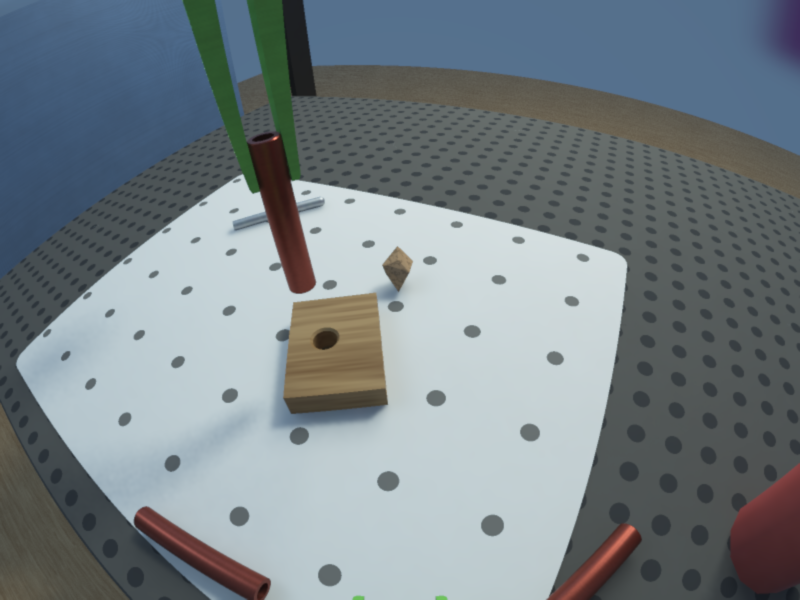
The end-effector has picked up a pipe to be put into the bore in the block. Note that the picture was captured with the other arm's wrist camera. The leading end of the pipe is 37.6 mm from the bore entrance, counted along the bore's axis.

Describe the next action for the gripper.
Shift the pipe 3 mm right and 4 mm farther from the camera. Then slide it straight in.
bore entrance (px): (324, 338)
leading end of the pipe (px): (302, 284)
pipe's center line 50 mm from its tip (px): (271, 170)
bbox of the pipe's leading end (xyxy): [288, 275, 316, 294]
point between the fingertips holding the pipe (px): (274, 184)
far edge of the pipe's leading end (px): (300, 276)
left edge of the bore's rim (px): (312, 342)
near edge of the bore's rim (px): (327, 347)
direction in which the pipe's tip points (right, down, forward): [0.08, 0.74, 0.67]
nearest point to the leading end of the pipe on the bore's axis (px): (307, 277)
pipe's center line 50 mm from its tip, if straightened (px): (272, 171)
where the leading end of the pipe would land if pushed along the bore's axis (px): (320, 345)
